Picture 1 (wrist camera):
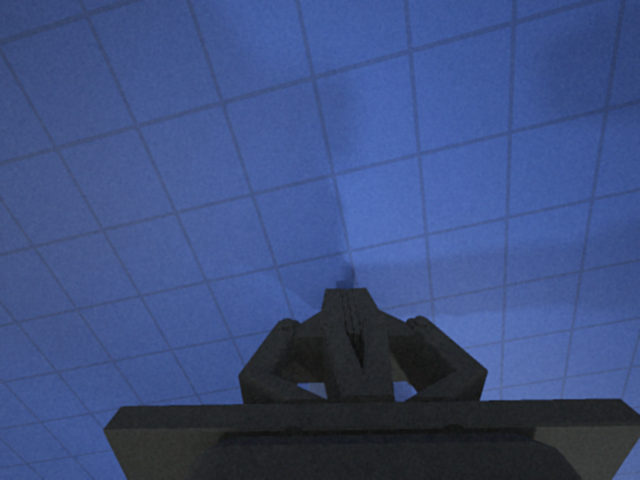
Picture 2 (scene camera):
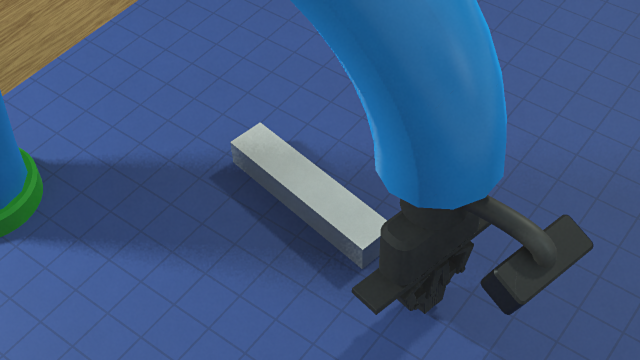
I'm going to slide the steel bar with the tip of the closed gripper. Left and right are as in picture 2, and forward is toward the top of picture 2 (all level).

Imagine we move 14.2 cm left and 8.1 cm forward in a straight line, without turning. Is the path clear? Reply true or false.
false
